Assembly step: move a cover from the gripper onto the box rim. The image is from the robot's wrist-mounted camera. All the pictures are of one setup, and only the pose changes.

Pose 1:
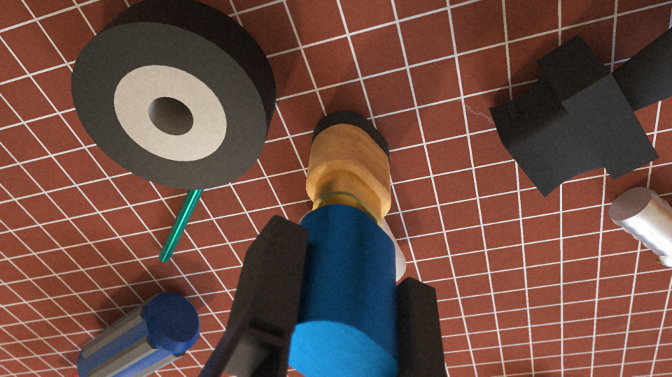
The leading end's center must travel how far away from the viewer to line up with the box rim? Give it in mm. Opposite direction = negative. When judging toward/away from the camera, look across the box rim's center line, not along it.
0
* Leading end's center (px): [347, 241]
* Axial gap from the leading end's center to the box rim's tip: 8 mm

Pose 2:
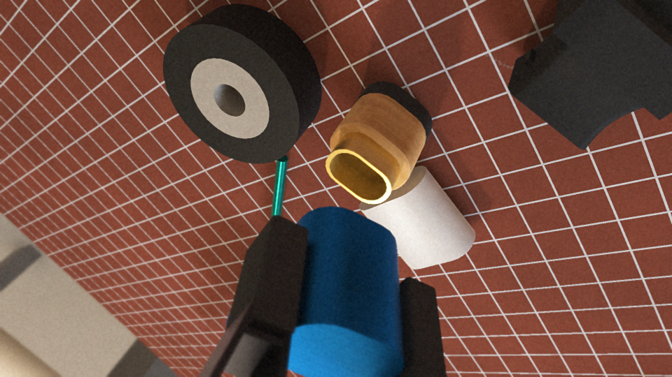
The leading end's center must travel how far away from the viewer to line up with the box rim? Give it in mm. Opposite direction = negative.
-1
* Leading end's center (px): [345, 240]
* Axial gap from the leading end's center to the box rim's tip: 21 mm

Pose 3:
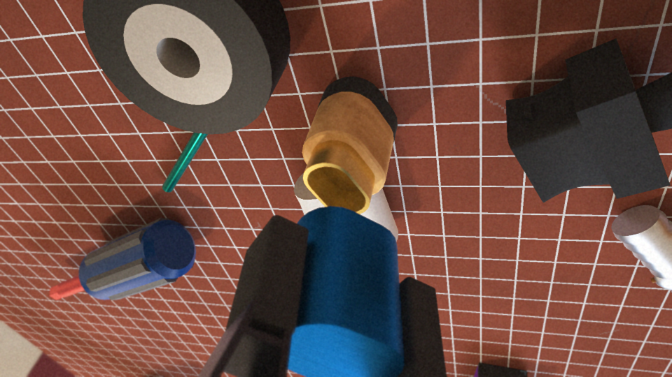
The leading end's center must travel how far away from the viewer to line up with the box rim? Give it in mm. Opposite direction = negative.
-4
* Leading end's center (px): [345, 240]
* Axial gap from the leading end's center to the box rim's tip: 12 mm

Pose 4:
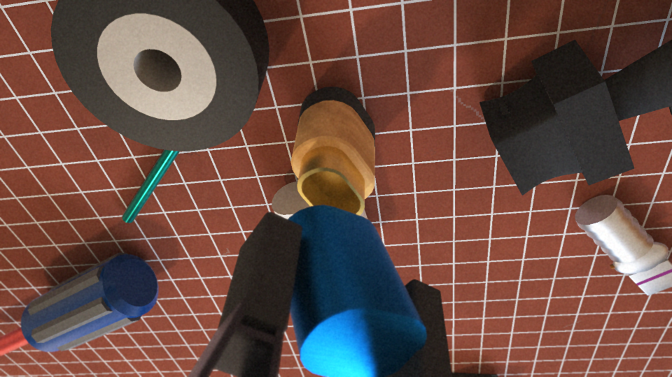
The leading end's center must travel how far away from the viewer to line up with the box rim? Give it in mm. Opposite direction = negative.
-5
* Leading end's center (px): [327, 240]
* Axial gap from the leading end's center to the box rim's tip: 11 mm

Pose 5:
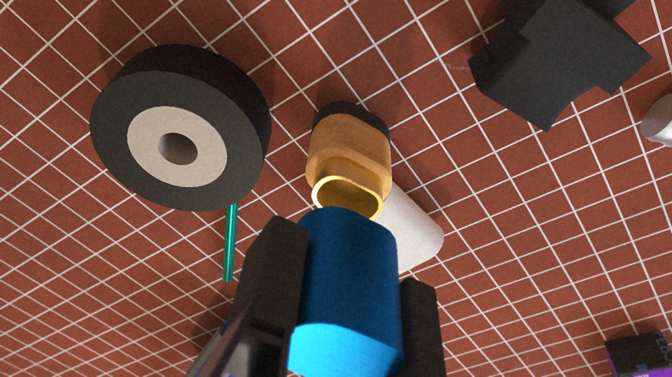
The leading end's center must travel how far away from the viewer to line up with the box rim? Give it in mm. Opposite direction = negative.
0
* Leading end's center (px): [345, 240]
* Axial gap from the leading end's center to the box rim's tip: 15 mm

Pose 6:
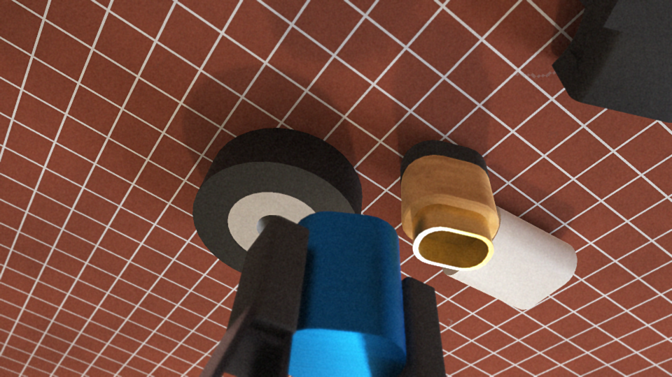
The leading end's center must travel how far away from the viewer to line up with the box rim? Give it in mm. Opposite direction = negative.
5
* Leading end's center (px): [345, 240]
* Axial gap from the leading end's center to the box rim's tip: 2 mm

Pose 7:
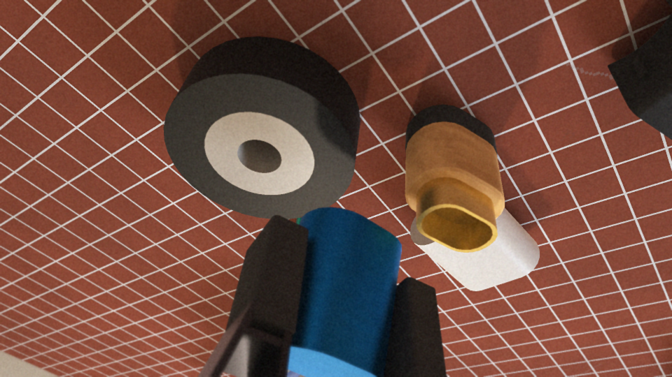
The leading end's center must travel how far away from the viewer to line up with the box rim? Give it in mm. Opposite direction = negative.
-2
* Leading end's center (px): [351, 235]
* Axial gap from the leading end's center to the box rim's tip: 2 mm

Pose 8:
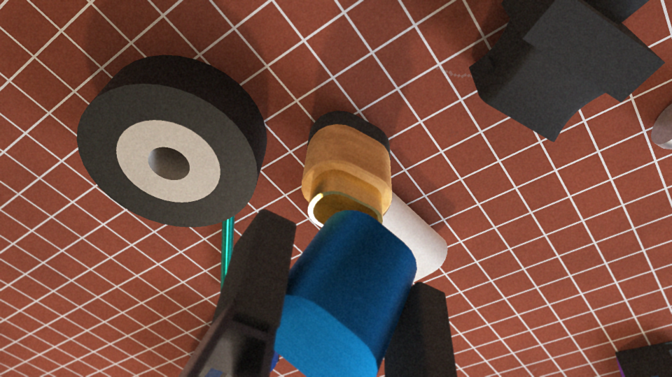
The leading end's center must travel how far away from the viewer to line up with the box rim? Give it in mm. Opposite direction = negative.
-4
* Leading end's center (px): [367, 252]
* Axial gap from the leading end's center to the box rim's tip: 9 mm
